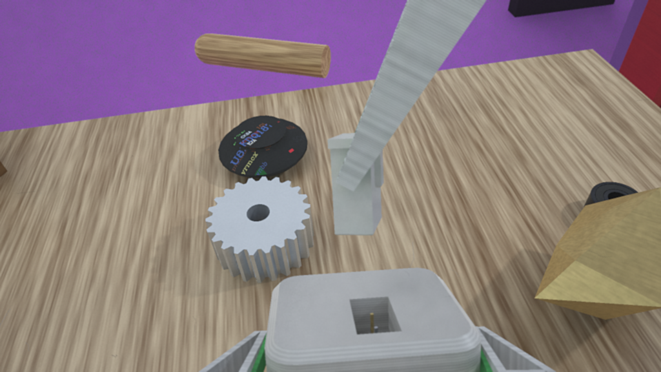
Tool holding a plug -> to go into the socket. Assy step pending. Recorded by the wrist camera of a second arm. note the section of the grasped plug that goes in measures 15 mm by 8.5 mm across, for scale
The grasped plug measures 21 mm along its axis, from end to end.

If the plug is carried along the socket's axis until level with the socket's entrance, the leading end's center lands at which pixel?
(361, 294)
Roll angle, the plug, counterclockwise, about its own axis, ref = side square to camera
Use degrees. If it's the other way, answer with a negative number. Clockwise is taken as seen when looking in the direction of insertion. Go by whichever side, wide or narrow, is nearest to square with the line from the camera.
-10
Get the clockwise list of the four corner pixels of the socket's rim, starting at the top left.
(349, 299), (388, 296), (401, 331), (356, 334)
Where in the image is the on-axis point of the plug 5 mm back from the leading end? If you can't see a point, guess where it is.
(358, 205)
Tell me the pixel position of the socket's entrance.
(373, 314)
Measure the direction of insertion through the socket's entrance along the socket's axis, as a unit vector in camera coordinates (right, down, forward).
[0.05, 0.97, 0.22]
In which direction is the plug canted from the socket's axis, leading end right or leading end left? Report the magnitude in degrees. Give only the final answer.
1 deg right
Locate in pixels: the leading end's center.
(359, 226)
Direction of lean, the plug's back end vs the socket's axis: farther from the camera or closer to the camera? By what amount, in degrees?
3 deg farther
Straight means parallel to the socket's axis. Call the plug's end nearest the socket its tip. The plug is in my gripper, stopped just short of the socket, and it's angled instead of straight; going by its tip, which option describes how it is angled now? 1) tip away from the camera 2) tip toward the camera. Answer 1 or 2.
2
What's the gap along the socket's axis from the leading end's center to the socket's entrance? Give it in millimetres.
17.1 mm
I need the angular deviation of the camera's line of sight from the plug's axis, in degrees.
75
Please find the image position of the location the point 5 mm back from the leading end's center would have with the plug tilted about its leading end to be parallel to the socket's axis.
(358, 205)
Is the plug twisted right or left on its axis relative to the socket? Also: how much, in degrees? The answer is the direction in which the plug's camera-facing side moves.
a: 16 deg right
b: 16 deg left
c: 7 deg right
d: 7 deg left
b
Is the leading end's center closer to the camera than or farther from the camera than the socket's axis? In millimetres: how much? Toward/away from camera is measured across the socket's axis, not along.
9.8 mm farther
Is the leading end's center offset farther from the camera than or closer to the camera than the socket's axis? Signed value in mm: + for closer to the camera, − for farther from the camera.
-9.8
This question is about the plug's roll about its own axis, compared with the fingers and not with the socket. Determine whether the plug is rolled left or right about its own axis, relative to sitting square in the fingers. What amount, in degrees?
8 deg left
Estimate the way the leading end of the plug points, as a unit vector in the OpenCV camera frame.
[0.05, 0.98, 0.17]
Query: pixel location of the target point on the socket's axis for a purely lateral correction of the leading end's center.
(371, 240)
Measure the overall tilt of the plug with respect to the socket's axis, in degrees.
3
